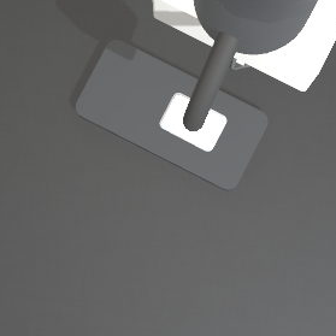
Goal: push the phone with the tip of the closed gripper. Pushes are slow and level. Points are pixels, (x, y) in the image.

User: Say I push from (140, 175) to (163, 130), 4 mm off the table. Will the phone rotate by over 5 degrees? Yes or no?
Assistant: No
